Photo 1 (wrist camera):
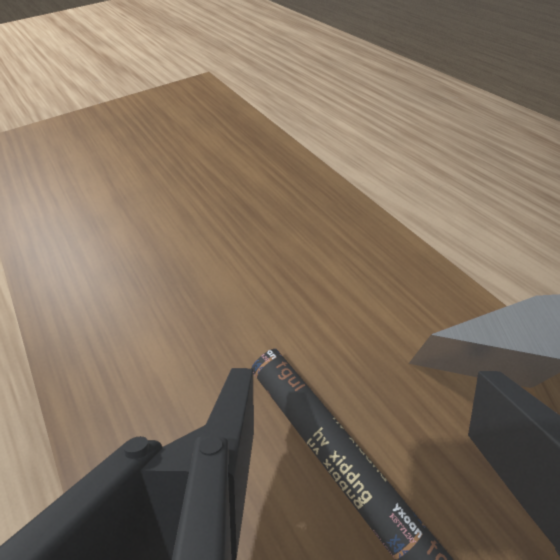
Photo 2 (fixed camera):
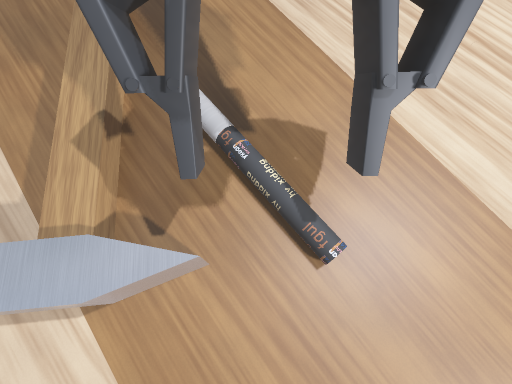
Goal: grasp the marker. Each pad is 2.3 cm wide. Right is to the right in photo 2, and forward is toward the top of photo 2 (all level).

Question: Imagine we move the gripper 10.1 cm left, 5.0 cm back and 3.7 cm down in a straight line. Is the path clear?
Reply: No.
